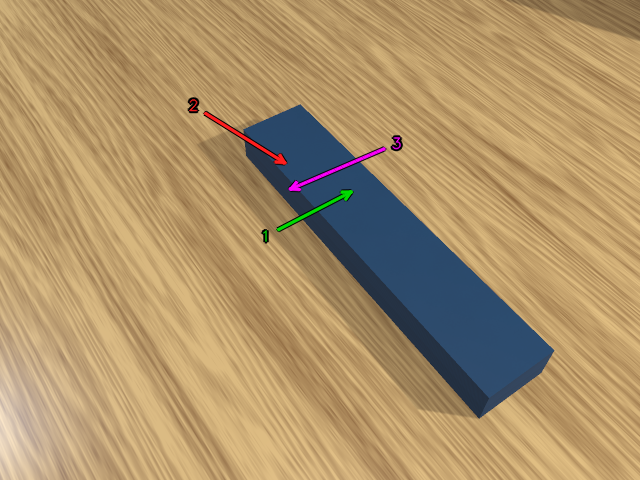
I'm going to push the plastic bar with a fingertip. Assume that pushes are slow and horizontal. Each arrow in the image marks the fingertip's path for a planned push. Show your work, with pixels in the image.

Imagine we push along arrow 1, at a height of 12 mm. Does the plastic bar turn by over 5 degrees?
Center of mass: (376, 238)
Path: (278, 229) to (350, 192)
Looking along the push, its line passes 34 mm left of the center of mass.
Pushing on the left turns it clockwise.
Answer: Yes.
